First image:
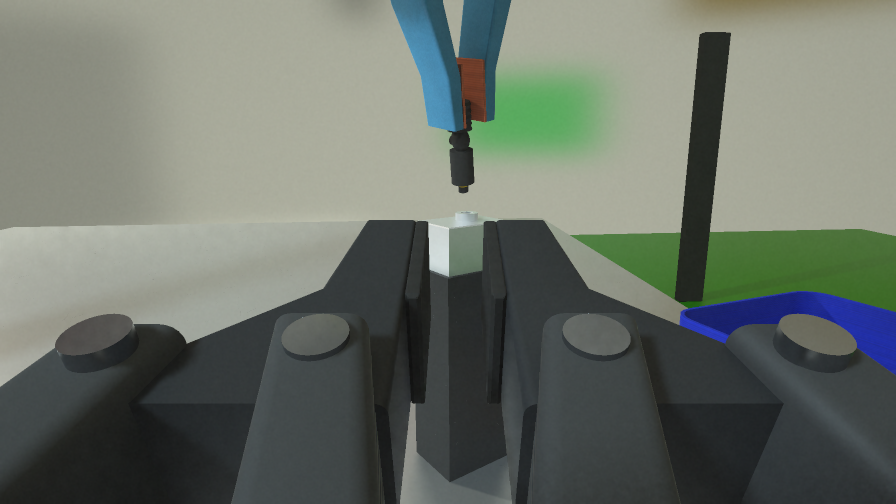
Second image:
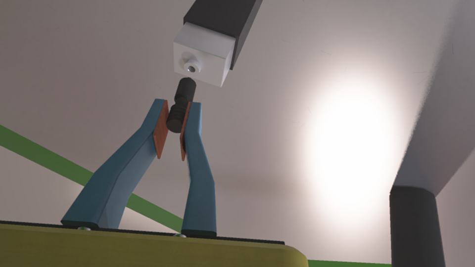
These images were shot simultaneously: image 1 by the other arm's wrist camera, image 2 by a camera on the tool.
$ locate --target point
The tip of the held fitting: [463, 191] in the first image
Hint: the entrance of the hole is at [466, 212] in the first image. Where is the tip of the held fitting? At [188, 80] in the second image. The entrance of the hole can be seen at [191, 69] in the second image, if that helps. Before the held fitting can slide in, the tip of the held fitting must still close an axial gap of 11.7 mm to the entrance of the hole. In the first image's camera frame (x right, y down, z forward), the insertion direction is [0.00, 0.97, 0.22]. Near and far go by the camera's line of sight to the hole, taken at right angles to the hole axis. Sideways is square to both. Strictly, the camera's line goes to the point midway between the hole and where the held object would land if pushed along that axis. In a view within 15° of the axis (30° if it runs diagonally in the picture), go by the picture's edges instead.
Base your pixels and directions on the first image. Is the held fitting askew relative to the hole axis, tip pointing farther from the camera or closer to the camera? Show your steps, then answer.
If it were straight, the held fitting would be seen about 84° from end-on
It's seen about 69° from end-on
Its back end leans 84 - 69 = 15° closer to the camera, so its tip points farther from the camera
Answer: Farther
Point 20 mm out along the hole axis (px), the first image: [466, 175]
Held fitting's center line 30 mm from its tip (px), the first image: [460, 136]
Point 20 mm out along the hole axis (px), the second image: [181, 87]
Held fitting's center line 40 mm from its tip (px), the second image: [178, 118]
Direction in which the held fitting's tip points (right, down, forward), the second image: [0.04, -0.72, 0.69]
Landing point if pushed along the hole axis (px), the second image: [194, 69]
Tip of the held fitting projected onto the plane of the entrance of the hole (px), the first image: [463, 213]
